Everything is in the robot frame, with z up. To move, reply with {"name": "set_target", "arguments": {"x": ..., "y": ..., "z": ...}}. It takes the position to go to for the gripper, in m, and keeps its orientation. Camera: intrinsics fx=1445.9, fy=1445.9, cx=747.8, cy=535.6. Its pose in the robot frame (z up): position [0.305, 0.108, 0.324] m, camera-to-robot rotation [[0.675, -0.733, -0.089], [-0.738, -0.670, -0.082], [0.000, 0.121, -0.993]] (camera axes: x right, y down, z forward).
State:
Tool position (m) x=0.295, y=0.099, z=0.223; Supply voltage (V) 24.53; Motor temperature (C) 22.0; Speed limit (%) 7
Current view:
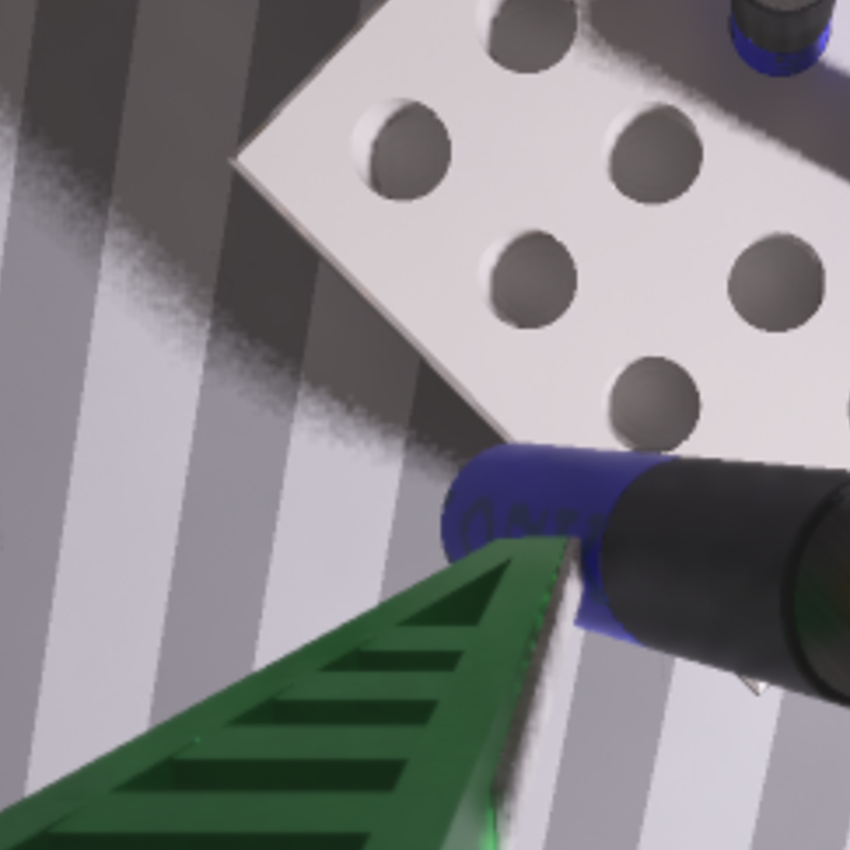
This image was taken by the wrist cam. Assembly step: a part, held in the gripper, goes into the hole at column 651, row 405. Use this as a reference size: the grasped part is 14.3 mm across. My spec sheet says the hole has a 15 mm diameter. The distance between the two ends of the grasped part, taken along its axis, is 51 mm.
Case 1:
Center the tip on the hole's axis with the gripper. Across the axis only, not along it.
{"name": "set_target", "arguments": {"x": 0.304, "y": 0.100, "z": 0.223}}
